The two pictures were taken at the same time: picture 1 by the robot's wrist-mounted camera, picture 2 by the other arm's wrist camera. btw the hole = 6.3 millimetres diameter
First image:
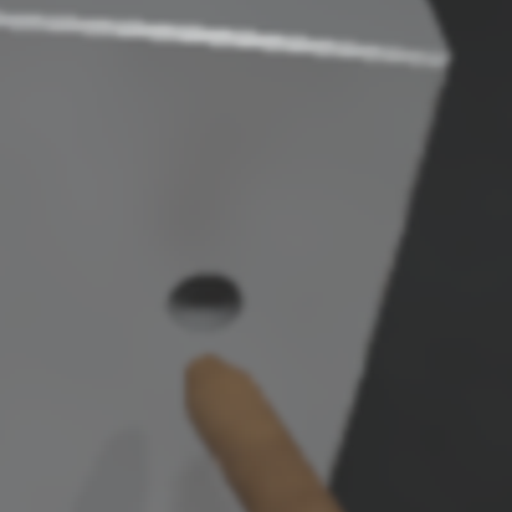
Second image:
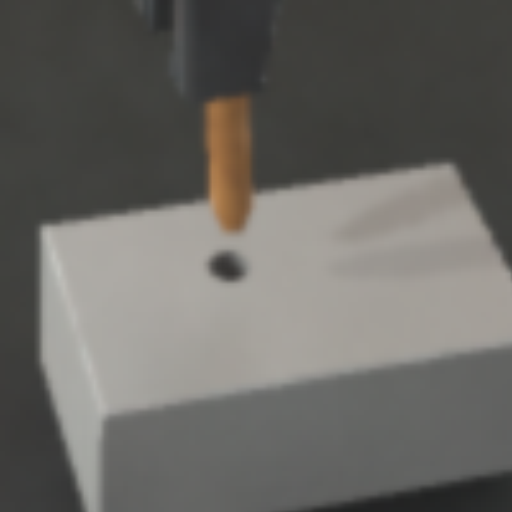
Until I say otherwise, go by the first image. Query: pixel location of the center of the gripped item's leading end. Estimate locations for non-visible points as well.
(202, 369)

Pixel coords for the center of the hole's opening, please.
(205, 303)

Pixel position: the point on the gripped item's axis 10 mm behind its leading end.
(256, 454)

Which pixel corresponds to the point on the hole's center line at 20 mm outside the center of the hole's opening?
(233, 472)

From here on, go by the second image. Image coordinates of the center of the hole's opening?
(229, 266)

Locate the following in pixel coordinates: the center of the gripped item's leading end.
(233, 229)

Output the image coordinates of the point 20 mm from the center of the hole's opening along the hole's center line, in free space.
(236, 166)

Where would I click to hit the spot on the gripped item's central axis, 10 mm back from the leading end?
(230, 166)

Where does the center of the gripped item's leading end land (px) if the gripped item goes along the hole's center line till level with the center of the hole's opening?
(230, 271)

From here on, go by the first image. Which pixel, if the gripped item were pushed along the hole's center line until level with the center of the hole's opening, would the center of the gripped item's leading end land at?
(191, 300)

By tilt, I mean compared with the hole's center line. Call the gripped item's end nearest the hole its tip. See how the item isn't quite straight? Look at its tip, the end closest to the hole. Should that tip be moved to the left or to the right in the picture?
Right

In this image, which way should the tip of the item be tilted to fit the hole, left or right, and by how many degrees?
Right, 18 degrees

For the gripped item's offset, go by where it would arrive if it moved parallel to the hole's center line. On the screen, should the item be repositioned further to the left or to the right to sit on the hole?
It should be repositioned further to the right.

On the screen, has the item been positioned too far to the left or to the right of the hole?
It has been positioned too far to the left.
